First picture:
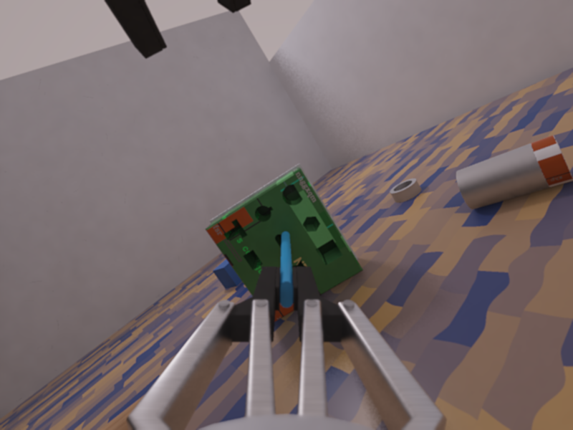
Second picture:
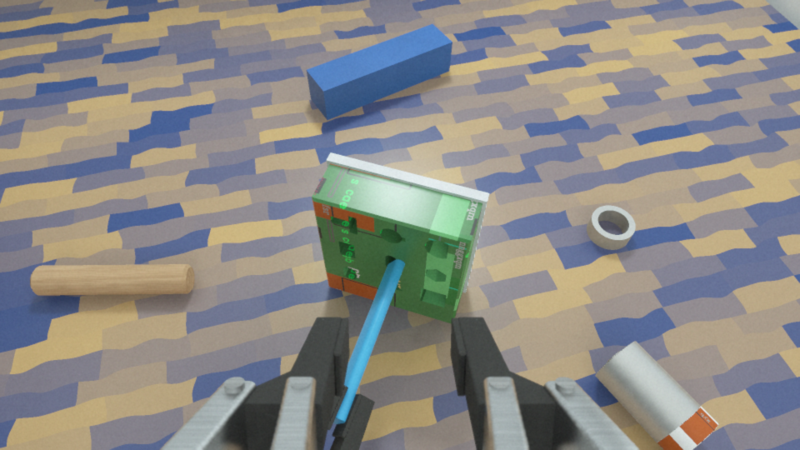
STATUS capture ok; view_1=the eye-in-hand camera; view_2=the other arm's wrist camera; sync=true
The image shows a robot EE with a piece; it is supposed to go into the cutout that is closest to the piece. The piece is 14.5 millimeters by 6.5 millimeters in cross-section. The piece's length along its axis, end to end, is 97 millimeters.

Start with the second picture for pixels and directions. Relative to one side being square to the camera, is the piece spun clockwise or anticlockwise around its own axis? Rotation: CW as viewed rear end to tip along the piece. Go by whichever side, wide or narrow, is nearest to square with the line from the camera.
clockwise

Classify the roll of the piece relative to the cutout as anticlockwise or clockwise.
clockwise

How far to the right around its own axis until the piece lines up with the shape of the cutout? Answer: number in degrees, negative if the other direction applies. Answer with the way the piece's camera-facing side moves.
-32.3
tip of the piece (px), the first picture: [285, 239]
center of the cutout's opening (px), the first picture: [281, 242]
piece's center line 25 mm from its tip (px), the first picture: [285, 249]
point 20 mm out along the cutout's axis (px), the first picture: [281, 249]
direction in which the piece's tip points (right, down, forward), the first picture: [-0.01, -0.20, 0.98]
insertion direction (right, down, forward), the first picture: [-0.01, -0.20, 0.98]
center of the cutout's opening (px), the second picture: [390, 262]
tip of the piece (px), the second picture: [396, 264]
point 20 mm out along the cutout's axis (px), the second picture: [379, 290]
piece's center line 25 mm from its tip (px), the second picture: [382, 299]
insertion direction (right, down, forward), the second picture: [0.31, -0.77, 0.56]
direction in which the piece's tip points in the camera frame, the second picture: [0.31, -0.77, 0.56]
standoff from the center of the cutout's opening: 0 mm
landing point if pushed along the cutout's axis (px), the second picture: [396, 264]
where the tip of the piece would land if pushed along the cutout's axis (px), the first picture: [285, 239]
